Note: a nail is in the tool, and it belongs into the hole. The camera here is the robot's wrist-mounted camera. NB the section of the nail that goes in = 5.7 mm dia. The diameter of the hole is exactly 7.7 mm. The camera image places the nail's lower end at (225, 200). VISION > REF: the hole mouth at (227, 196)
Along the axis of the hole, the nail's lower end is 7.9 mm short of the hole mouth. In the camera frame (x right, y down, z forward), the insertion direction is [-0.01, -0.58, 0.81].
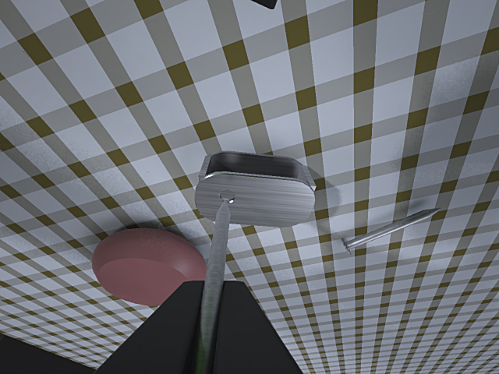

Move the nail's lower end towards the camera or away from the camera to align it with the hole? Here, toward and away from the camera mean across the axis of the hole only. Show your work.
Leading end at (225, 200), hole at (227, 196)
Gap along the axis ≈ 7.9 mm
Pushed straight in, it lands at (226, 190)
Its miss has a component of 6.0 px towards the camera
Scale that way ≈ 1.63 px/mm
Offset = 6.0 / 1.63 = 3.7 mm
=> away
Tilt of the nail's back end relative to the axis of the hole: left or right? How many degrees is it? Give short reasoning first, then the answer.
Leading end at (225, 200)
50 mm back along its center line: (207, 332)
If it were straight, that would be at (208, 328)
The difference has a component of 1.1 px left
At about 3.97 px/mm, that's 1.1 / 3.97 = 0.3 mm
Its back end leans asin(0.3 / 50) = 0° that way
=> 0°
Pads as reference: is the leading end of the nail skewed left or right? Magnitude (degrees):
right, 1°
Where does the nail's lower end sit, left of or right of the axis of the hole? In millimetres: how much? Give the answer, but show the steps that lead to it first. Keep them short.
Leading end at (225, 200), hole at (227, 196)
Gap along the axis ≈ 7.9 mm
Pushed straight in, it lands at (226, 190)
Its miss has a component of 1.3 px left
Scale that way ≈ 2.08 px/mm
Offset = 1.3 / 2.08 = 0.6 mm
=> left, 0.6 mm
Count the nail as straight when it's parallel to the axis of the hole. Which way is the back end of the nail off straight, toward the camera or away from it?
Away from the camera, by 4°.
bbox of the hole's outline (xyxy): [219, 189, 235, 202]
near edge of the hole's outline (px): (228, 189)
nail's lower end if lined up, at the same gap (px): (226, 206)
